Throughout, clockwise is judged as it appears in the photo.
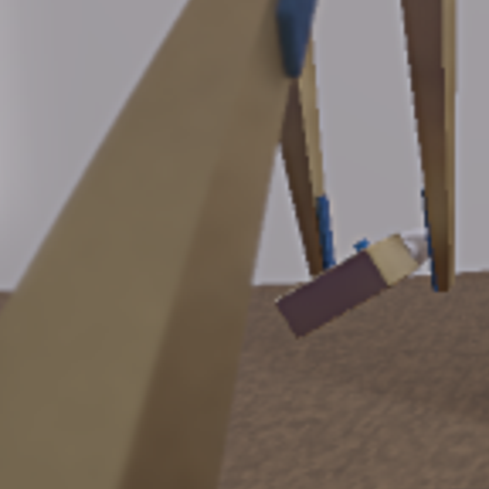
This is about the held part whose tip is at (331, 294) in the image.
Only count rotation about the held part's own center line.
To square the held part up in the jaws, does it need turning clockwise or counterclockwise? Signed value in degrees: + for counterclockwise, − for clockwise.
-26
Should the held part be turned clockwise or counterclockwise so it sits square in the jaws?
Clockwise
